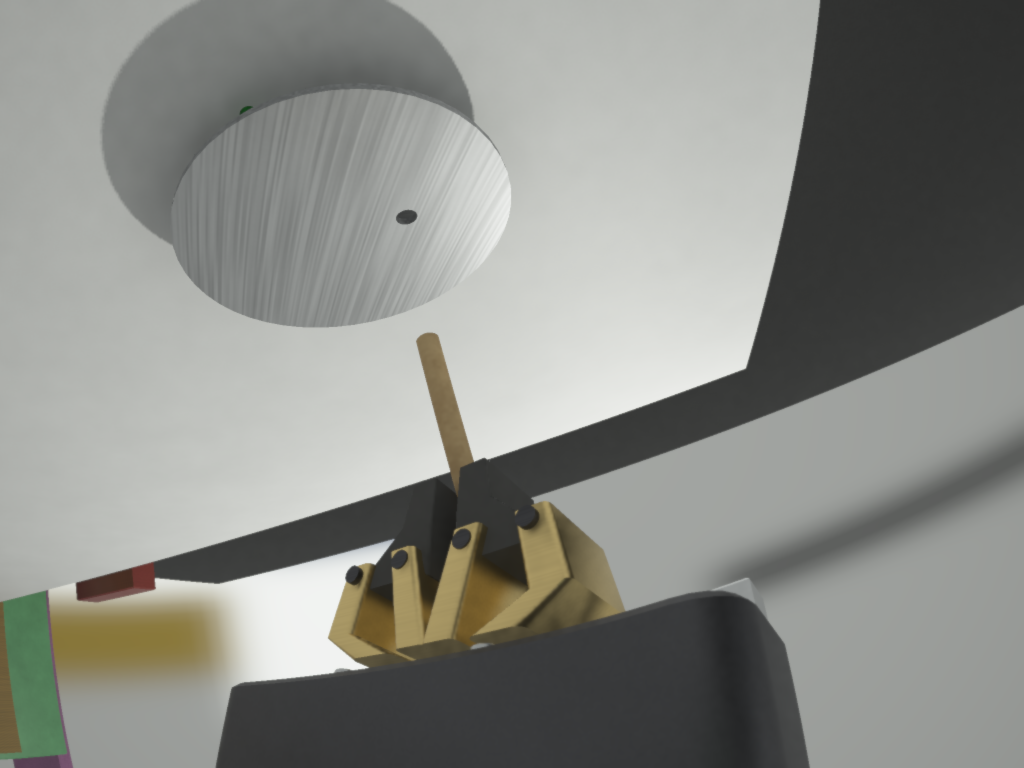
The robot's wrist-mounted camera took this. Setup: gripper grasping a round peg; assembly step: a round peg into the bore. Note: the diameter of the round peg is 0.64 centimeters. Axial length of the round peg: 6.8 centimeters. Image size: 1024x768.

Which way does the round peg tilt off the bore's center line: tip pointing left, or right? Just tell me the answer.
left

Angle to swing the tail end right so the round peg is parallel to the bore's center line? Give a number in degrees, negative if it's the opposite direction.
-2

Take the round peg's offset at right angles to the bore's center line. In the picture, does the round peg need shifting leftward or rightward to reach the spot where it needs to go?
It needs shifting rightward.

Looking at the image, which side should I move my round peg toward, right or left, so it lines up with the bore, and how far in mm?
Right, 1.2 mm

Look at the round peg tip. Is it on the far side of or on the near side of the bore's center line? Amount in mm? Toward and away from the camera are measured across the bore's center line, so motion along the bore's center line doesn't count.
far side, 3.1 mm

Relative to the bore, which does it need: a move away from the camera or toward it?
toward

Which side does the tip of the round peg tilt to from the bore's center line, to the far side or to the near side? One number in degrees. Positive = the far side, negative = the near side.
1

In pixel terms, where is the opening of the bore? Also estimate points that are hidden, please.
[406, 217]

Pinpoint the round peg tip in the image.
[427, 337]

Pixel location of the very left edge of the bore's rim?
[396, 219]

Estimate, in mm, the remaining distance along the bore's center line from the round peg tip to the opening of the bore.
41.9 mm

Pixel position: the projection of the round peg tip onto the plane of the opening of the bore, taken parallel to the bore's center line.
[404, 224]

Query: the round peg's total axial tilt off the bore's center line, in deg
3°
